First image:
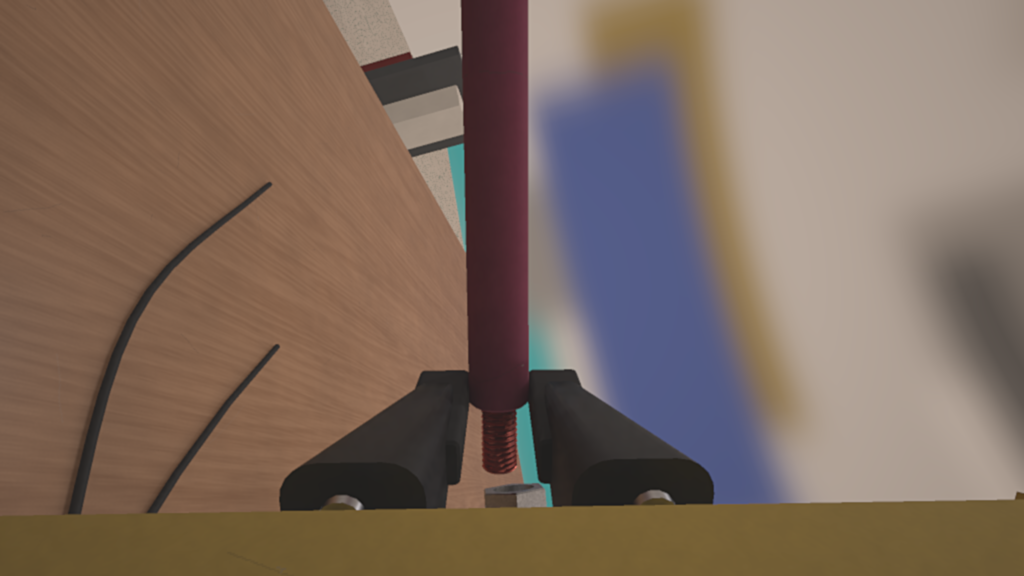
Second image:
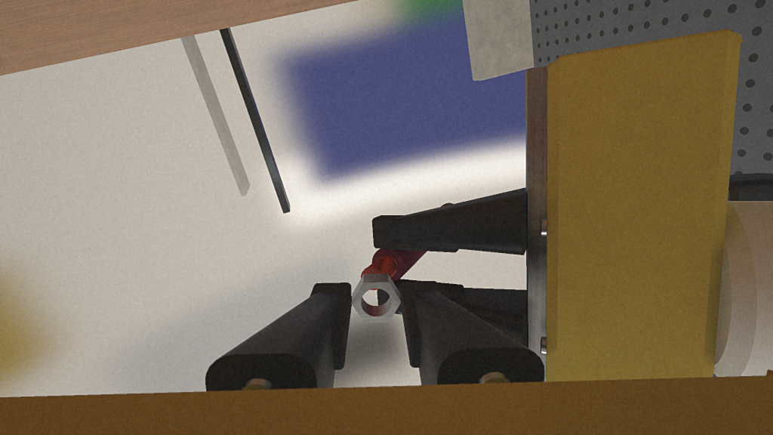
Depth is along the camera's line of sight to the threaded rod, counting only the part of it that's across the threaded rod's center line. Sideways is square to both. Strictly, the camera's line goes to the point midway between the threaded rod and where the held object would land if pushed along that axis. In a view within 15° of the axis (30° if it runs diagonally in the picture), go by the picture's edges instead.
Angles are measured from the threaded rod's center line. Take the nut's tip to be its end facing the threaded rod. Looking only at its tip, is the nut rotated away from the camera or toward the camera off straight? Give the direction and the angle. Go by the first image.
Away from the camera, 23°
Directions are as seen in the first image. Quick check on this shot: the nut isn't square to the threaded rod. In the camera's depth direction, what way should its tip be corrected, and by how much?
Toward the camera, 23°
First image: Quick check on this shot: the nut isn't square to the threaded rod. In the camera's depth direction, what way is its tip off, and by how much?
Away from the camera, 23°
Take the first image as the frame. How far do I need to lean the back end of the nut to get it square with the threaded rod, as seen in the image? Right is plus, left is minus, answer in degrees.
-4°
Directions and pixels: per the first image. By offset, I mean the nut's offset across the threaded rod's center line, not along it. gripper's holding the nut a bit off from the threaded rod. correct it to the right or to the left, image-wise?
to the left
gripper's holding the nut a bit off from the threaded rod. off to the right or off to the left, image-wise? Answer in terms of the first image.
to the right
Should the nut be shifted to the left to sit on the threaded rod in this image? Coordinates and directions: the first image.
Yes
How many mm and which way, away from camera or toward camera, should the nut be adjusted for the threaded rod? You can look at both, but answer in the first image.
2.9 mm away from the camera.
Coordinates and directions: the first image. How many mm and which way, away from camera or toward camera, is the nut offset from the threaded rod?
2.9 mm toward the camera.
